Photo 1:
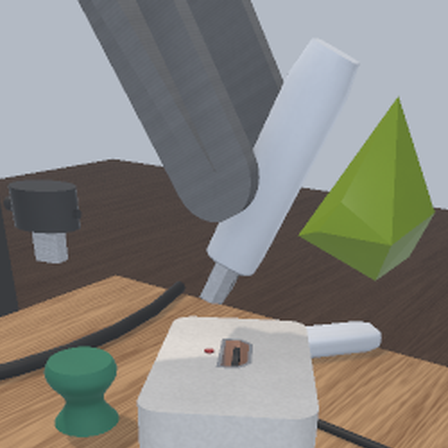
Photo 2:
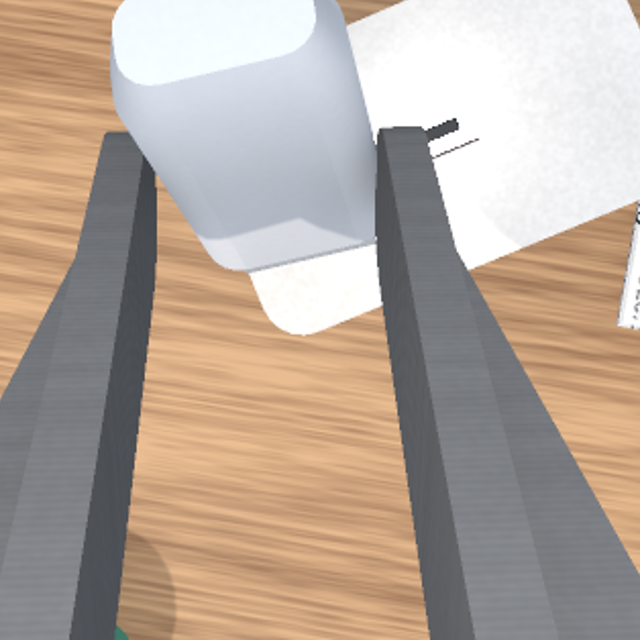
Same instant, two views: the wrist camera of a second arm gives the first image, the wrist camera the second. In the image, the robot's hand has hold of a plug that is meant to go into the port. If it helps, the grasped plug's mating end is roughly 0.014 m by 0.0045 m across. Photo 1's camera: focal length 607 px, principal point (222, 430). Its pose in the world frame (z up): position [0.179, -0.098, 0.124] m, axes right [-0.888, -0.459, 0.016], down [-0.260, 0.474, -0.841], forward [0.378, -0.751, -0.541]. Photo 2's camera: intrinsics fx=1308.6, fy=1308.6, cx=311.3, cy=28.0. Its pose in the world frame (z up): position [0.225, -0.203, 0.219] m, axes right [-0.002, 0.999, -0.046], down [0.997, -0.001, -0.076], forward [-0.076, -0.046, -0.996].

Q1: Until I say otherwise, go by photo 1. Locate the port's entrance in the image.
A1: (235, 353)
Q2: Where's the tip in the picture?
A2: (217, 291)
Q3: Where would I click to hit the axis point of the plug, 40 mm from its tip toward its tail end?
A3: (311, 102)
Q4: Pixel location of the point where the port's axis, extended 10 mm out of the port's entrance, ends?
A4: (237, 304)
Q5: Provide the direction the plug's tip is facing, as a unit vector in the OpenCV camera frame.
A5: [-0.42, 0.71, 0.57]
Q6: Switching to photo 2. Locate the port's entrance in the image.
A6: (410, 143)
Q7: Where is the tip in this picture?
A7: (307, 239)
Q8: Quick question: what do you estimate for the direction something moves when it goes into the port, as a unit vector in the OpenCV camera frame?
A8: [0.12, 0.04, 0.99]
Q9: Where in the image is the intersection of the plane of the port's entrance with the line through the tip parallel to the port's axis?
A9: (317, 231)
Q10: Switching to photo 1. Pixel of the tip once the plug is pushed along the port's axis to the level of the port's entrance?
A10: (216, 330)
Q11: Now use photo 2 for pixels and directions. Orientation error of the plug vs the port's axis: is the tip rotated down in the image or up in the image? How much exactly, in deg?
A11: down, 25.7 deg
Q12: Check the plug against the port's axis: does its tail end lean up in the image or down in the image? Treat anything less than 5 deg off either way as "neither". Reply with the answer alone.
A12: up
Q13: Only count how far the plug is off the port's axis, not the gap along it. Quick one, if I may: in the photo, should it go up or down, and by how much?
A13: Up, 10 mm
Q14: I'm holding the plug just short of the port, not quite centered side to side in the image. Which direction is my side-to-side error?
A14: Leftward.
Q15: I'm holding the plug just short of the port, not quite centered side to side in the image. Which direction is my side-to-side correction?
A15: Rightward.
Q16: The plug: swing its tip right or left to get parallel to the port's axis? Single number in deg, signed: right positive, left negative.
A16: -1.9
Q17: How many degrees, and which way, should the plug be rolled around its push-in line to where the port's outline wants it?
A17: 8.9° counterclockwise.
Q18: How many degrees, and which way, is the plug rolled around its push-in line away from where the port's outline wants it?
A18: 8.9° clockwise.
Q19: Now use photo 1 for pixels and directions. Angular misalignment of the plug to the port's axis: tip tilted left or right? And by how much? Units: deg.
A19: left, 23.7 deg
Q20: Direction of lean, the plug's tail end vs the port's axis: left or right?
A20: right
